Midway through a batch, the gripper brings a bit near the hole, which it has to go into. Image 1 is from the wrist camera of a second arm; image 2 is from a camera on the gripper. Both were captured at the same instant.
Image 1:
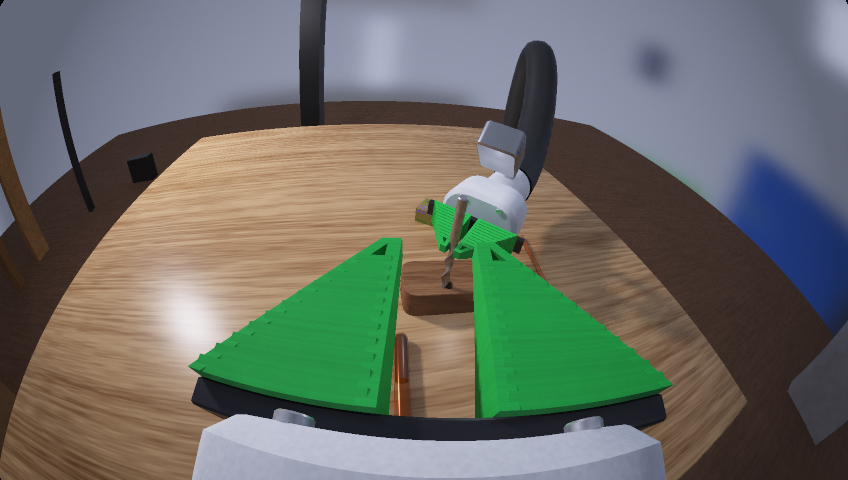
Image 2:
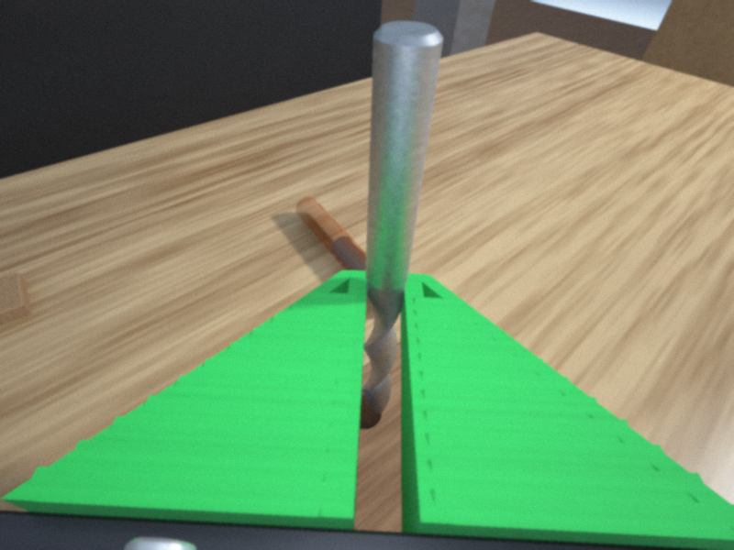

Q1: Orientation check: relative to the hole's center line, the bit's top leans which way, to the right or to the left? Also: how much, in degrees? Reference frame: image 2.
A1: left, 1.3°
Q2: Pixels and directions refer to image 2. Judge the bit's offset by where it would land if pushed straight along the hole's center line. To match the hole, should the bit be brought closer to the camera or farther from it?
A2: Closer
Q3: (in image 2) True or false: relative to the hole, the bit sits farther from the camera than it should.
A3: True
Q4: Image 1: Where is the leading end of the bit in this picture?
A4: [443, 285]
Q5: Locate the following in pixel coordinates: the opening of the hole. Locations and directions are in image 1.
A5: [448, 284]
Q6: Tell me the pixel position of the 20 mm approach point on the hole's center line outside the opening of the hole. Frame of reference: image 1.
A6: [452, 267]
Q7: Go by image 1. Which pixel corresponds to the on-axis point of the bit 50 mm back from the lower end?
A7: [454, 237]
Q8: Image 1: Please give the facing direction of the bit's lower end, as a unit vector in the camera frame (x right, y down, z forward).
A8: [-0.12, 0.78, 0.61]
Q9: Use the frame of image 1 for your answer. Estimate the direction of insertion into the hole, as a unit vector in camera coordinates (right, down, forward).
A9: [-0.10, 0.79, 0.60]
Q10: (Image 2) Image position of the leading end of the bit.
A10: [375, 401]
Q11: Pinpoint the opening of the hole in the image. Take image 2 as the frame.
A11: [363, 411]
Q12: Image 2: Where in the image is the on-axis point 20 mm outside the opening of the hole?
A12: [367, 370]
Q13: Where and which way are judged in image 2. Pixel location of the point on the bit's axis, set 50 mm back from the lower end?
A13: [387, 262]
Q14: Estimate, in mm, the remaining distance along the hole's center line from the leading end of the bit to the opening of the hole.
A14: 0 mm
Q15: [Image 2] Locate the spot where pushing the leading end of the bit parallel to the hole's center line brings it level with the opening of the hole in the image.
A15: [375, 401]
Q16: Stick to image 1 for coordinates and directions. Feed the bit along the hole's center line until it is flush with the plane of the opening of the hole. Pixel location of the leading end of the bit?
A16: [443, 285]
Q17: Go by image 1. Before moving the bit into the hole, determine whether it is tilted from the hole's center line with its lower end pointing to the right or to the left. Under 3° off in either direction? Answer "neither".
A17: neither
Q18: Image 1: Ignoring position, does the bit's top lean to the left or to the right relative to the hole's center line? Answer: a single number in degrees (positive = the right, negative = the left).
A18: +1.2
